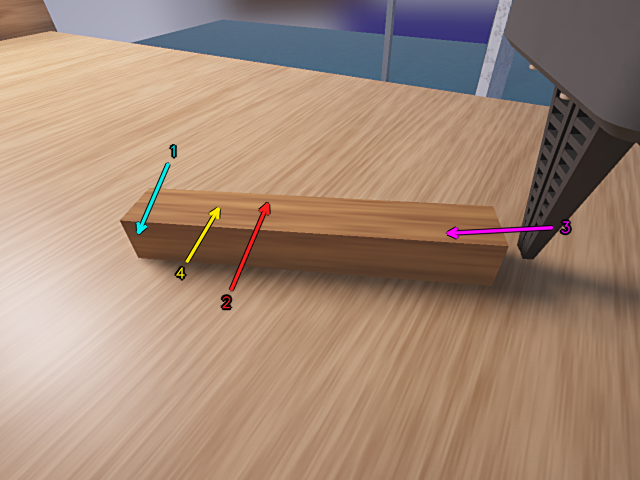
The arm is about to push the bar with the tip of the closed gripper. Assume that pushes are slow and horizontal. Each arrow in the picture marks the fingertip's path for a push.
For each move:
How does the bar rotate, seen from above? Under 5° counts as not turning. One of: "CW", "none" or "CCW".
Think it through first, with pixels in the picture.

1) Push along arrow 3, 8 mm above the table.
Center of mass: (307, 233)
Path: (551, 227) to (448, 233)
The line of the push goes through the center of mass.
That leaves almost no lever to turn it.
Answer: none
